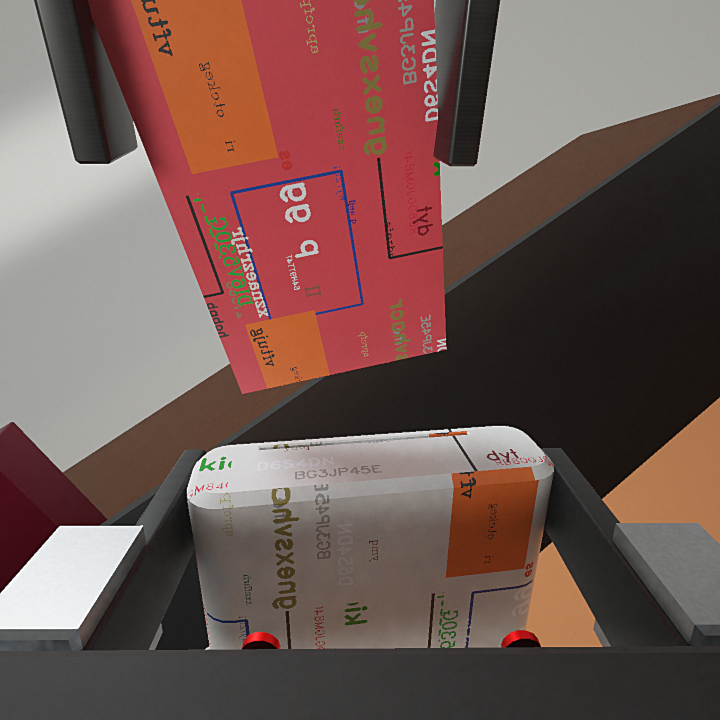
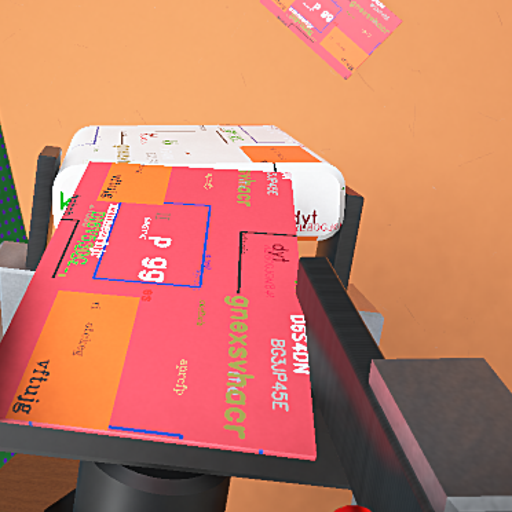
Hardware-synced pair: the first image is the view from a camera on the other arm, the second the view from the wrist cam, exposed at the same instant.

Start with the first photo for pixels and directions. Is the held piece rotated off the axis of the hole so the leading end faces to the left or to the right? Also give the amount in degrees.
8° right
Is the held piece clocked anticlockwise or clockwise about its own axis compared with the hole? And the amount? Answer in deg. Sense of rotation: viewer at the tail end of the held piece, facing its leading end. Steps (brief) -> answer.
Across its leading end, its midline runs from [247, 392] to [440, 350]
Matched to the hole, that would run from [247, 392] to [440, 350]
So it's rolled about 0°
So: 0°
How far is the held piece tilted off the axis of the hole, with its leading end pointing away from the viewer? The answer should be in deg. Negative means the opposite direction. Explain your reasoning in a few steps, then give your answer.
If it were straight, the held piece would be seen about 68° from end-on
It's seen about 51° from end-on
Its tail end leans 68 - 51 = 17° toward the viewer, so its leading end points away from the viewer
So: 17
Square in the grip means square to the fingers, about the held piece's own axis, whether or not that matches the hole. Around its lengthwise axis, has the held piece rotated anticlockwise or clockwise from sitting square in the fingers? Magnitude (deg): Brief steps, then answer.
Across its leading end, its midline runs from [247, 392] to [440, 350]
Square in the fingers, that would run from [247, 390] to [441, 351]
So it's rolled about 2° anticlockwise
So: 2° anticlockwise
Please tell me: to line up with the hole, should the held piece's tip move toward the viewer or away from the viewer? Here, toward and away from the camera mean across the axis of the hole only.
toward
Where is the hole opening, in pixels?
[367, 440]
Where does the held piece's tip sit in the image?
[345, 371]
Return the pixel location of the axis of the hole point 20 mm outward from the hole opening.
[367, 368]
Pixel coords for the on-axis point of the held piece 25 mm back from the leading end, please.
[327, 287]
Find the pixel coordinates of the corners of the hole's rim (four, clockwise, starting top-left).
[264, 446], [463, 431], [464, 434], [263, 449]
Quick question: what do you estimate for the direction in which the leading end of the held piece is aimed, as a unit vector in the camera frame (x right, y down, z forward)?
[0.14, 0.77, 0.62]
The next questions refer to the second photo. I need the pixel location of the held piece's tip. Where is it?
[187, 167]
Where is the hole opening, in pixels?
[198, 181]
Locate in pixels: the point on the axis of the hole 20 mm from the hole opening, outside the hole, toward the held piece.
[206, 199]
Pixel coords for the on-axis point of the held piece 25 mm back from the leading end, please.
[177, 218]
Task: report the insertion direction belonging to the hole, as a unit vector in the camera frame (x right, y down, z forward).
[-0.02, -0.17, 0.98]
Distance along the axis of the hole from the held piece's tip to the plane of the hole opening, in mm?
16.4 mm
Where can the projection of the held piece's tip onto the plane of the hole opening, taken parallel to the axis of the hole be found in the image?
[182, 155]
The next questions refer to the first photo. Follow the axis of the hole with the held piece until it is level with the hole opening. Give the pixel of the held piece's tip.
[345, 426]
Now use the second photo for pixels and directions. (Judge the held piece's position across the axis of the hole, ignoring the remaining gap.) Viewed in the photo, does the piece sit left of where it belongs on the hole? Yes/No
Yes
